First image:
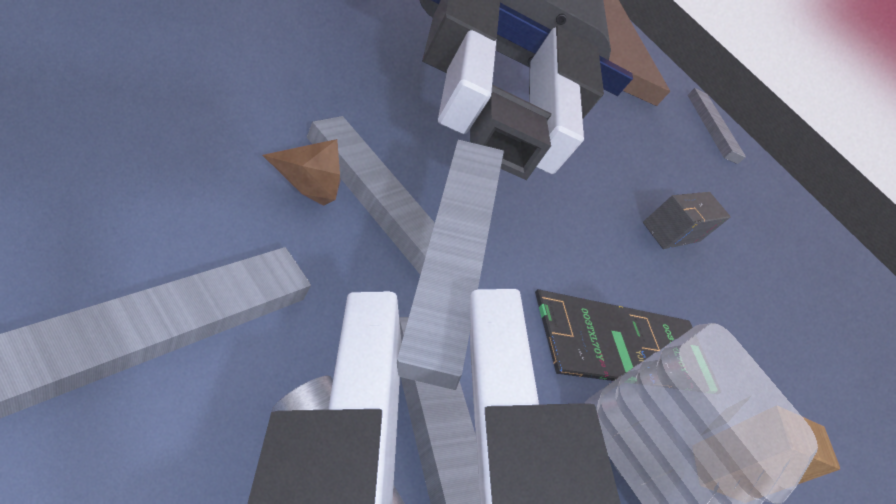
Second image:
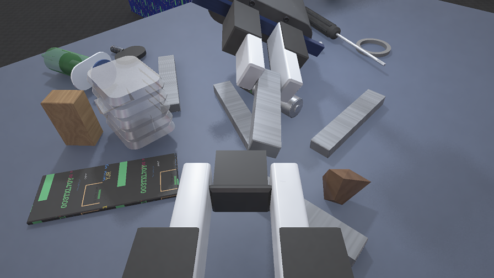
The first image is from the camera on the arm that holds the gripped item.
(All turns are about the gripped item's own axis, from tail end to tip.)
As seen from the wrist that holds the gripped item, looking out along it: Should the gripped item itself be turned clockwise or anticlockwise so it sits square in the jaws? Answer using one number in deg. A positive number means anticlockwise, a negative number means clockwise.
9

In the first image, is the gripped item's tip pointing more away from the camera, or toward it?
away
